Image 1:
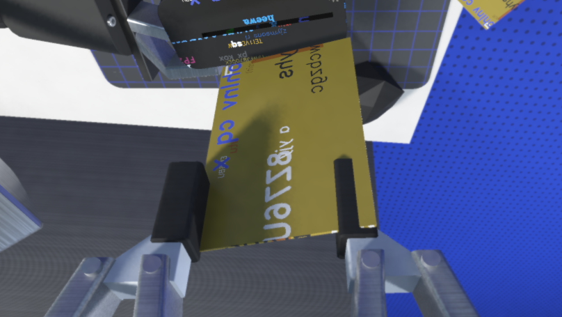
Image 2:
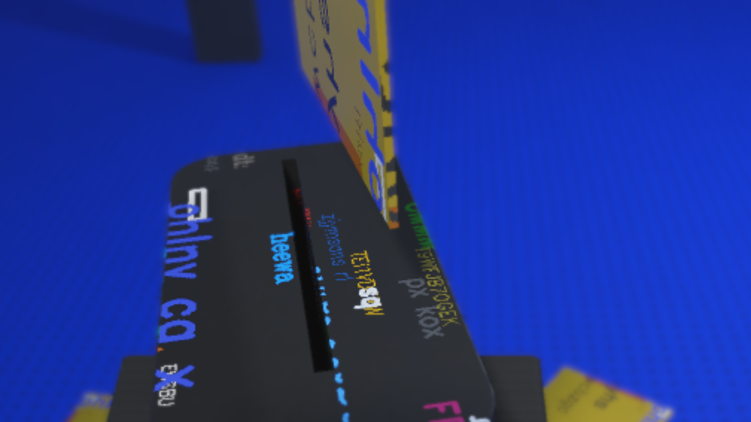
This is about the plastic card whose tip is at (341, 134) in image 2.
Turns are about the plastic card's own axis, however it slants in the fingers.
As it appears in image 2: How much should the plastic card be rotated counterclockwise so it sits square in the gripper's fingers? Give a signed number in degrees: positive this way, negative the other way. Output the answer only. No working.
-13.8
